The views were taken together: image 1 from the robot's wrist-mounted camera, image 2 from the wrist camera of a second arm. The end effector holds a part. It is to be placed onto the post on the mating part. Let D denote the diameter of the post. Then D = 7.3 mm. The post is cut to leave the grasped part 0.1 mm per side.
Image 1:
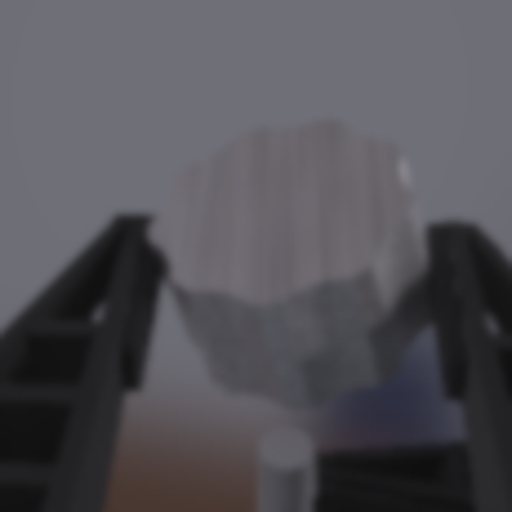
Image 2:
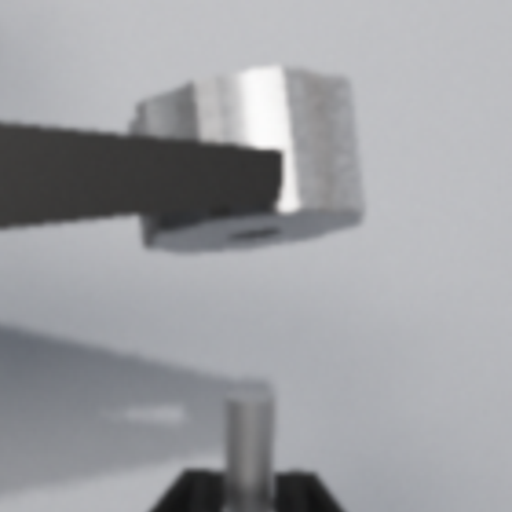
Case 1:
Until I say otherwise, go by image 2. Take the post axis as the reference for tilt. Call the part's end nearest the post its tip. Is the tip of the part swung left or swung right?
It's swung right.
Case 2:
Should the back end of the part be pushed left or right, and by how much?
Right, 8°
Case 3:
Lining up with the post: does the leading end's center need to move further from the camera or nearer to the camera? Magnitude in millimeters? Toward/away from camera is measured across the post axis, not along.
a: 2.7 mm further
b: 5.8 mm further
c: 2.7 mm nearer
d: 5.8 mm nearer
a
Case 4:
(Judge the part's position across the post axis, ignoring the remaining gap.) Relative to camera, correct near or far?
Far
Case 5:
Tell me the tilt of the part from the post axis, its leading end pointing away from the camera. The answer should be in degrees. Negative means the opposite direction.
-13
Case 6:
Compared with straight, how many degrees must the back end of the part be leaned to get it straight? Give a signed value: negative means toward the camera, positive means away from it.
-13°
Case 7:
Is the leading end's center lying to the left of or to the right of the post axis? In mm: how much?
0.0 mm
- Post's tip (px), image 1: [286, 447]
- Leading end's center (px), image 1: [311, 308]
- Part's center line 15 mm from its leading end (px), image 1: [284, 218]
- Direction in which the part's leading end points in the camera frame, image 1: [0.24, 0.79, 0.56]
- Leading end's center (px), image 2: [254, 234]
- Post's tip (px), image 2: [250, 395]
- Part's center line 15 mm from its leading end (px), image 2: [241, 124]
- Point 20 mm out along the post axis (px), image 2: [253, 256]
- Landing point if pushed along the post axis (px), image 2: [251, 400]
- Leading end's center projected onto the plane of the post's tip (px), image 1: [307, 448]
